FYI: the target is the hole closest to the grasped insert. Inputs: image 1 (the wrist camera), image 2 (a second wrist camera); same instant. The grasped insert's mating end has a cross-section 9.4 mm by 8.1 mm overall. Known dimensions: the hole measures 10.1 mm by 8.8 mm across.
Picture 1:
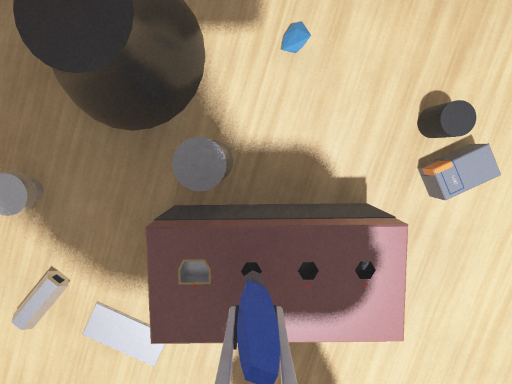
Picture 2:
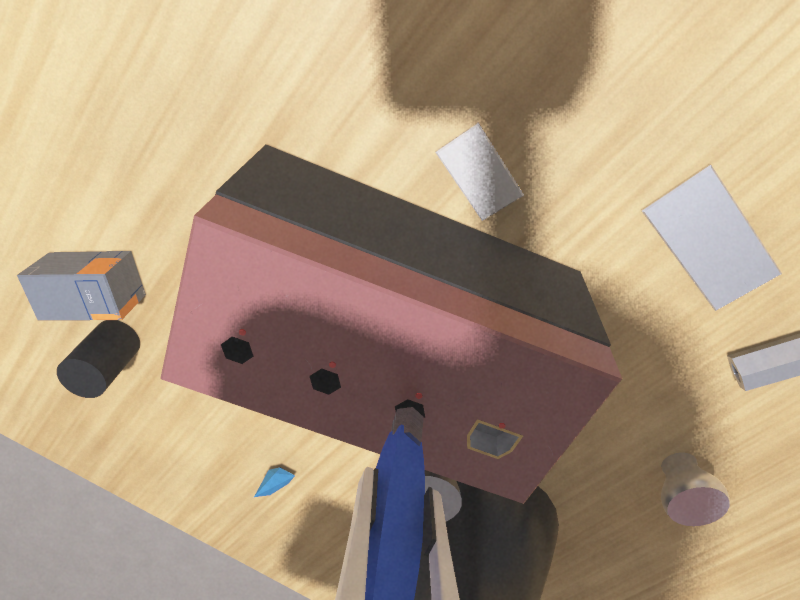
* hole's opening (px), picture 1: (251, 271)
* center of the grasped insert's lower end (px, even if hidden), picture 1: (253, 279)
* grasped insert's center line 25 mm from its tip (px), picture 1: (255, 304)
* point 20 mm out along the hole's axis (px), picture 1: (250, 287)
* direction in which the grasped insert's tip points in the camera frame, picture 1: [-0.04, -0.16, 0.99]
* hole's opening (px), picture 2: (409, 411)
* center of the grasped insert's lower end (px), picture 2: (408, 418)
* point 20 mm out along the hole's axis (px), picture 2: (405, 461)
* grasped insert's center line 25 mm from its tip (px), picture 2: (399, 482)
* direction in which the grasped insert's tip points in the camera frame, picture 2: [0.10, -0.46, 0.88]
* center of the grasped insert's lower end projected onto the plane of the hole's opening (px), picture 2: (409, 406)
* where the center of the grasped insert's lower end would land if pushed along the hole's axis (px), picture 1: (253, 275)
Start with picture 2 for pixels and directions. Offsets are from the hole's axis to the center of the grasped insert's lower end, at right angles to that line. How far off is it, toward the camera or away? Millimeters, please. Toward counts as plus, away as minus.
+2.3 mm
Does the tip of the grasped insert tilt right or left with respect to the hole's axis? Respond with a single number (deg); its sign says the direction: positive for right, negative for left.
1
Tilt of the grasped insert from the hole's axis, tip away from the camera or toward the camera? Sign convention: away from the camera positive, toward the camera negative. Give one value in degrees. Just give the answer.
3
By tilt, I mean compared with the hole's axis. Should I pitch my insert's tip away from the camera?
No.
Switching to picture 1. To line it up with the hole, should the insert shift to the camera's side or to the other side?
the camera's side
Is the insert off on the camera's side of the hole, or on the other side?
the other side
